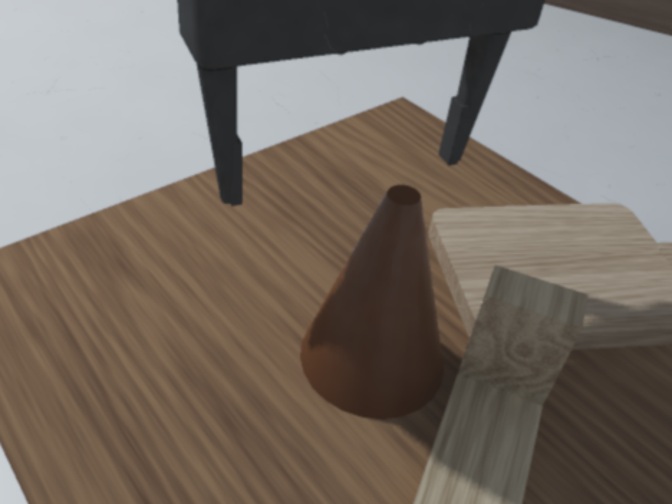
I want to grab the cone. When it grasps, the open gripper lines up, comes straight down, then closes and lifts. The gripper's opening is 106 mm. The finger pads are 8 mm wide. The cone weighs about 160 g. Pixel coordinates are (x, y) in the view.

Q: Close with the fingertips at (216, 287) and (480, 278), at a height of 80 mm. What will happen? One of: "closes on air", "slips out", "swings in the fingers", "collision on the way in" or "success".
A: closes on air
